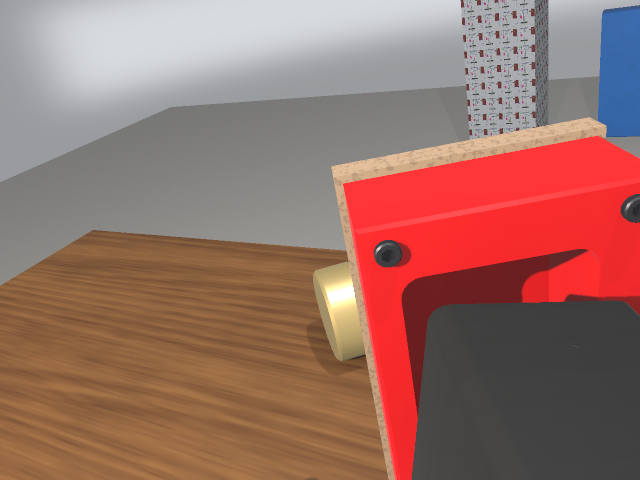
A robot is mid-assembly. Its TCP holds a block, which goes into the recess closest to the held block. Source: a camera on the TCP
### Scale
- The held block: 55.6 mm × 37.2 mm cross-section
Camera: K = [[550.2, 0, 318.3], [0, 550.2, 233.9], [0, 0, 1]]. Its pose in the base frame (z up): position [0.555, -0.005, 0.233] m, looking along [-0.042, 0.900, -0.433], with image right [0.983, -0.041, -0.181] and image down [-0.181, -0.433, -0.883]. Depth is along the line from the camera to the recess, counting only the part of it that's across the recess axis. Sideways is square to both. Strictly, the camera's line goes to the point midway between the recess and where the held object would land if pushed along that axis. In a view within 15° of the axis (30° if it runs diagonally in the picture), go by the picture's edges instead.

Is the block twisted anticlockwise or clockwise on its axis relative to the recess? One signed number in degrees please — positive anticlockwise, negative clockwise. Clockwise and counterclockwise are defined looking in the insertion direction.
-10
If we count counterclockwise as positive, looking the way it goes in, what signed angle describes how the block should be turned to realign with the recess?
10°
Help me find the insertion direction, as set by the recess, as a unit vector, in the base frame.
[0.00, 1.00, 0.00]
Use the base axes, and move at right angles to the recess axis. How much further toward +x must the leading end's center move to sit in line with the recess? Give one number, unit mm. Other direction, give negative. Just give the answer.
2.4
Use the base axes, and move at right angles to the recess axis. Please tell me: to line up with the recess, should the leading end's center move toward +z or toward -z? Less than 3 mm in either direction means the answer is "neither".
neither
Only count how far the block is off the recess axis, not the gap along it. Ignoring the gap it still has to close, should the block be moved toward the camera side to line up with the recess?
Yes
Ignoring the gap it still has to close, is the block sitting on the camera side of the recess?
No
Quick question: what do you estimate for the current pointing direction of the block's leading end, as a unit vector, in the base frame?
[0.00, 1.00, 0.00]
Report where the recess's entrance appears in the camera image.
(504, 378)
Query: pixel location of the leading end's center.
(508, 417)
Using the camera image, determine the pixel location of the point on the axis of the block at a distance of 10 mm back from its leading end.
(527, 457)
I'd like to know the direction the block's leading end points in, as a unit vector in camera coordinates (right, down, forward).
[-0.04, -0.43, 0.90]
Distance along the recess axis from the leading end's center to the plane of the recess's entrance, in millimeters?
9.3 mm
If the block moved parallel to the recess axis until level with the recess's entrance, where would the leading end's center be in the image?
(493, 386)
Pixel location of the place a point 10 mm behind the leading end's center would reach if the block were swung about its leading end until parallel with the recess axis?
(527, 457)
